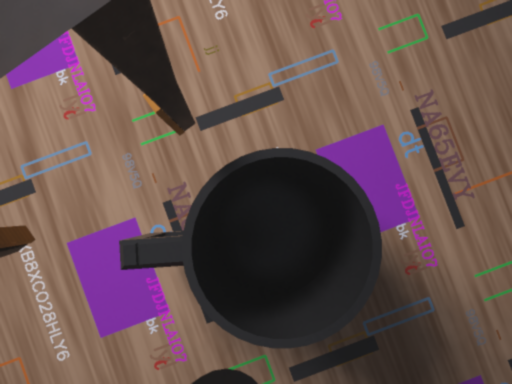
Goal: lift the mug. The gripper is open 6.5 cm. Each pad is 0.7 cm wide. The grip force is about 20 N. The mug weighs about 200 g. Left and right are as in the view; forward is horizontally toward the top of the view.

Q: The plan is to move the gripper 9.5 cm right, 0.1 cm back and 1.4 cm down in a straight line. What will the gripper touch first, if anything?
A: The mug
